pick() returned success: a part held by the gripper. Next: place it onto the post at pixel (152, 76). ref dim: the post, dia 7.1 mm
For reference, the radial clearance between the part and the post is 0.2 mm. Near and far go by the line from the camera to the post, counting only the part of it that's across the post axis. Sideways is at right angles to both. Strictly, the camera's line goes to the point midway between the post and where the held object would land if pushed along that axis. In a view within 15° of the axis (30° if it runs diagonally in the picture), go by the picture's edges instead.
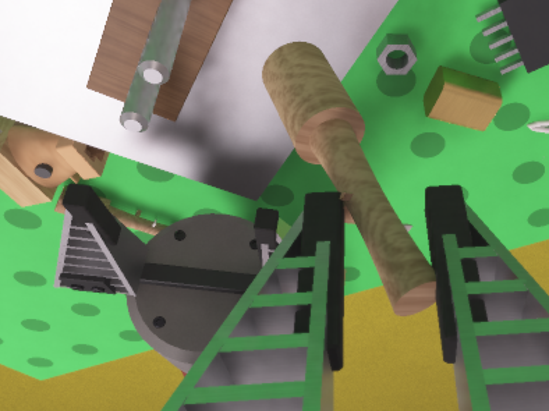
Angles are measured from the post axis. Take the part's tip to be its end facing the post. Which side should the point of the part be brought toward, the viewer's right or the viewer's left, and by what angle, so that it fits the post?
The viewer's right, 20°
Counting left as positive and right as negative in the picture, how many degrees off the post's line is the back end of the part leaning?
-20°
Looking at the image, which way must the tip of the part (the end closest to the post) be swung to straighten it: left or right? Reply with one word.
right
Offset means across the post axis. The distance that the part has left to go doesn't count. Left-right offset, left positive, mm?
-30.8 mm
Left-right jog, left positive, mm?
30.8 mm
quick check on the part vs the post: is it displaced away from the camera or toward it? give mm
toward the camera, 17.1 mm
